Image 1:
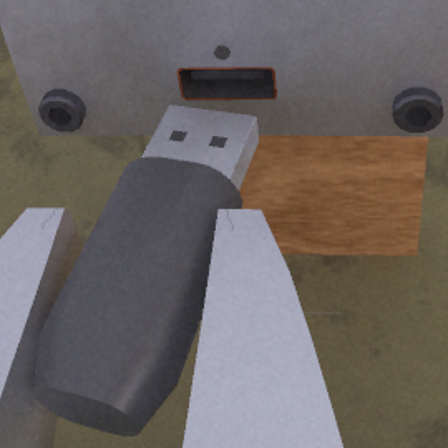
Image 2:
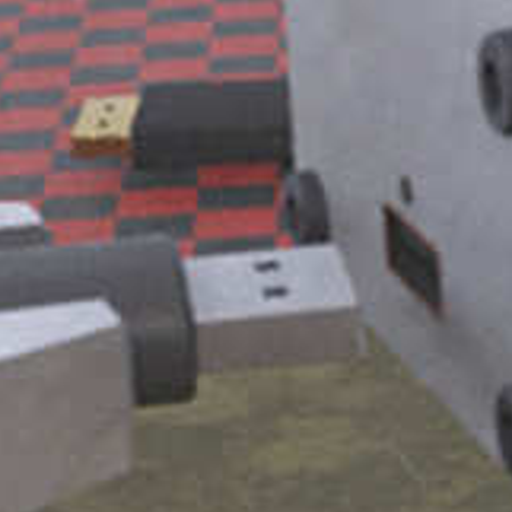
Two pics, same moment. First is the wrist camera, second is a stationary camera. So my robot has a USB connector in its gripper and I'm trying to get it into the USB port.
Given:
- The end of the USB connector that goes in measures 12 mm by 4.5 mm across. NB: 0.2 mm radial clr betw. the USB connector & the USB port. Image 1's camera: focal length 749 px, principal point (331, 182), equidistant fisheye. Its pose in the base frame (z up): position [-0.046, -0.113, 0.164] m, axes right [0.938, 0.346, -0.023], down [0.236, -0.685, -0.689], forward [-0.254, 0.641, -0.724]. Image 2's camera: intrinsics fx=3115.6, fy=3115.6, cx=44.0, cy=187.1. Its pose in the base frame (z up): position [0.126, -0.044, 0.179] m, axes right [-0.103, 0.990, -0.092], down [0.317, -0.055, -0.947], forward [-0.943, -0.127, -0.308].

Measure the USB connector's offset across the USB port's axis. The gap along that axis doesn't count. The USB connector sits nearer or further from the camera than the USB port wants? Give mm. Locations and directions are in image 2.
Further, 2.4 mm.

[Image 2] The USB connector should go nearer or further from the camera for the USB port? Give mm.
Nearer, 2.4 mm.

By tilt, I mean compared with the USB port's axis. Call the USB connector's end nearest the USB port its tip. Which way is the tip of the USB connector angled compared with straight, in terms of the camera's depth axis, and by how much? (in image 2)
Toward the camera, 9°

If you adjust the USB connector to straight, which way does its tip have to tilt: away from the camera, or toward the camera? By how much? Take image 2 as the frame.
Away from the camera, 9 degrees

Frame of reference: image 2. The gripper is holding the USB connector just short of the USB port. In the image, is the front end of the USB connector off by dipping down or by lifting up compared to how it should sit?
down

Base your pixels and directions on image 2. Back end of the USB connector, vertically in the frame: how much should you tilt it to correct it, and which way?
3°, down

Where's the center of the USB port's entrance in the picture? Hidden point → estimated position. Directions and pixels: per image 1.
(227, 83)

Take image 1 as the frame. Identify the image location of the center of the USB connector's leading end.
(214, 122)

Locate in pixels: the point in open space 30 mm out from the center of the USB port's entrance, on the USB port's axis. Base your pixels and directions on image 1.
(188, 266)

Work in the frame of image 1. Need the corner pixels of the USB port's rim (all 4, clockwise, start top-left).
(178, 69), (272, 68), (275, 97), (184, 98)

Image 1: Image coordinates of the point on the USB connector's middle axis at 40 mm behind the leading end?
(94, 391)

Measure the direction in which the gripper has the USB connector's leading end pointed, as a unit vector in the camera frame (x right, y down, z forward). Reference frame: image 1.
[0.20, -0.71, 0.67]

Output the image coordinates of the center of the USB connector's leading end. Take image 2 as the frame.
(351, 300)

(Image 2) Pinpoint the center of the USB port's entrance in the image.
(412, 258)

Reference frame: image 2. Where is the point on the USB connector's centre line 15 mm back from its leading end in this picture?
(145, 321)

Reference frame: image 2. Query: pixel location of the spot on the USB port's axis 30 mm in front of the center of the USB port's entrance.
(5, 325)

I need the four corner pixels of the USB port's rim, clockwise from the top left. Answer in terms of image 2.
(383, 202), (438, 253), (442, 318), (387, 264)

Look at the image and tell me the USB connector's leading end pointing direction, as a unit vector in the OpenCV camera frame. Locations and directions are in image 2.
[0.99, -0.10, 0.01]

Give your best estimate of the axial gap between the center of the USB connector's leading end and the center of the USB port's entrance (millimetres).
4.3 mm

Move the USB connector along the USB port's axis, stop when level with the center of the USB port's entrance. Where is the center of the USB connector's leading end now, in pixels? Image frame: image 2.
(408, 290)

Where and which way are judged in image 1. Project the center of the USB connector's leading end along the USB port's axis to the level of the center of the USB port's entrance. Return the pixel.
(219, 100)

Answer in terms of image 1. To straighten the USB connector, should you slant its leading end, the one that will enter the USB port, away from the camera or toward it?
away
